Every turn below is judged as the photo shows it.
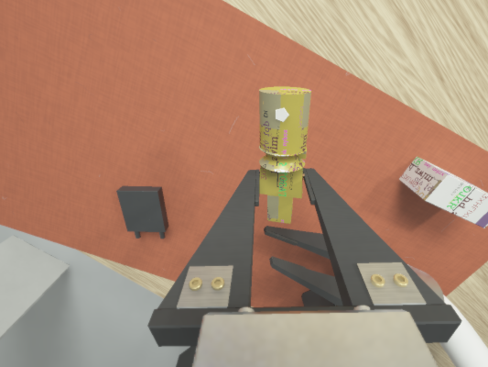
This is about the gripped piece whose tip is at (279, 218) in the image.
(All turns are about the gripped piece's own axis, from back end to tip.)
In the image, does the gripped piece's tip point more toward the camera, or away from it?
Away
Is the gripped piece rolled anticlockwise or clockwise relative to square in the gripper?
Clockwise
